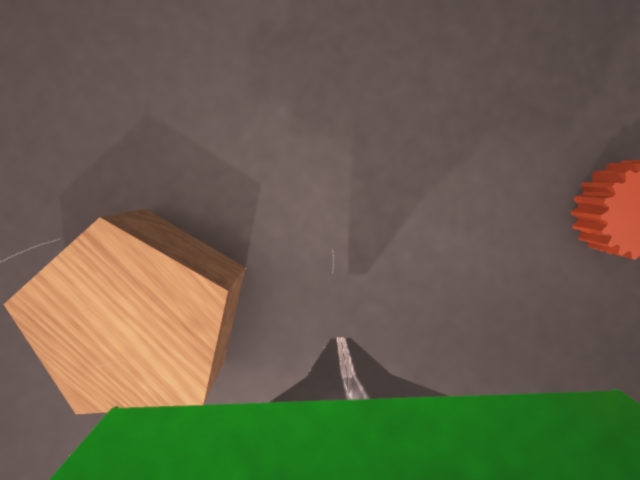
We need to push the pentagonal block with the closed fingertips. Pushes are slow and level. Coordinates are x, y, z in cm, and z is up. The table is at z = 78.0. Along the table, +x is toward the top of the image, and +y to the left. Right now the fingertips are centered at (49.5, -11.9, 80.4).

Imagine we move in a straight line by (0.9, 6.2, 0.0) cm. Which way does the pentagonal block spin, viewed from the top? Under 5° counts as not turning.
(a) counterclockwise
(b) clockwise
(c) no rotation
c

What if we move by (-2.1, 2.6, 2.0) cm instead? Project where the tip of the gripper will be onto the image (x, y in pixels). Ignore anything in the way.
(273, 434)
